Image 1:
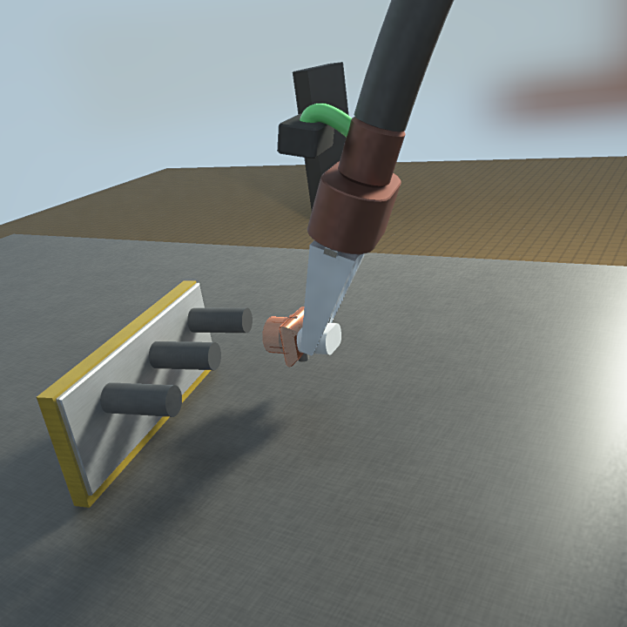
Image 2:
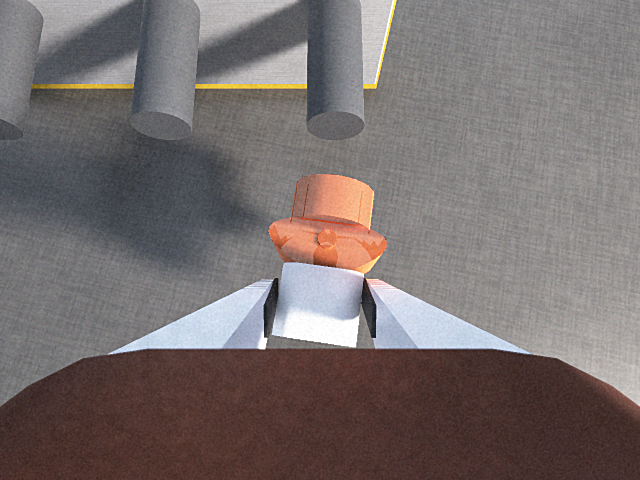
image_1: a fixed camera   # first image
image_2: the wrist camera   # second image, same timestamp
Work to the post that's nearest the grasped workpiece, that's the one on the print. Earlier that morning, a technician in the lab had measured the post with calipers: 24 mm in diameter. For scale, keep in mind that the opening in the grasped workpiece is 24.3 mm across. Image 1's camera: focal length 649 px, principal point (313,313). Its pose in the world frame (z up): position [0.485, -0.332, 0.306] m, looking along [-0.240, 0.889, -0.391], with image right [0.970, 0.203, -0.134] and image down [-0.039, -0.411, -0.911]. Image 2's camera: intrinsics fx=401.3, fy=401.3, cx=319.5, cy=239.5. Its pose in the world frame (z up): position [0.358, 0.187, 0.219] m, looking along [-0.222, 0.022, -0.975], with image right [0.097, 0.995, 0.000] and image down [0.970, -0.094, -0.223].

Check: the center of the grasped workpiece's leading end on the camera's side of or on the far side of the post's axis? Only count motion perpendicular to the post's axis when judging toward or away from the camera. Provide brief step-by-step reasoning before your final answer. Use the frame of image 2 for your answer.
Image 2: leading end at (334,189), post at (335,126)
Image 1: leading end at (271,334), post at (247,320)
Let g be the gap along the axis, d the offset away from image 2's camera, and s the offset to the right in image 2
s ≈ -0.5 mm
In image 2 it looks 26.8 mm out along the axis: 0.88 g + 0.48 d = 26.8
In image 1 it looks 13.3 mm across the axis (down is positive): 0.89 d - 0.46 s = 13.3
Solving: g = 22.4 mm, d = 14.7 mm
So: Far side
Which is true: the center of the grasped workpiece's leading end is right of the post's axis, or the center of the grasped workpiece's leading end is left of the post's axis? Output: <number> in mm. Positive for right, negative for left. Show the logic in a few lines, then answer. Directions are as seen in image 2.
Leading end at (334,189), post at (335,126)
Gap along the axis ≈ 22.4 mm
Pushed straight on, it lands at (334,142)
Its miss has a component of 1.2 px left
Scale that way ≈ 2.31 px/mm
Offset = 1.2 / 2.31 = 0.5 mm
So: -0.5
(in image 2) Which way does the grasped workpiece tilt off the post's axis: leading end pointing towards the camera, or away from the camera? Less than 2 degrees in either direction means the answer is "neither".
neither
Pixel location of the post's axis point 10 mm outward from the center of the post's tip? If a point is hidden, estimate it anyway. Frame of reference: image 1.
(256,320)
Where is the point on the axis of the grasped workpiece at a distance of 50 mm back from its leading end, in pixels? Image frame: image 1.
(318,337)
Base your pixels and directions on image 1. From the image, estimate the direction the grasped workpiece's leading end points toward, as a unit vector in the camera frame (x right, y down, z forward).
[-0.89, -0.05, 0.45]
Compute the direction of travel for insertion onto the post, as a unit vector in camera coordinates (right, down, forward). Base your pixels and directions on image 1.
[-0.95, 0.00, 0.32]
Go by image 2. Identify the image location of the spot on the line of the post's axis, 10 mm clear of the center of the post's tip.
(335,148)
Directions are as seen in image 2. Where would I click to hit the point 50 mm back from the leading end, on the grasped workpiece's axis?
(318,303)
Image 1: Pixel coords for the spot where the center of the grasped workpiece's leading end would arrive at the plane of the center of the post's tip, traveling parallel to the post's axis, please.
(249,334)
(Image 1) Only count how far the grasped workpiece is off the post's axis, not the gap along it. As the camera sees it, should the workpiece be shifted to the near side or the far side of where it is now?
the near side
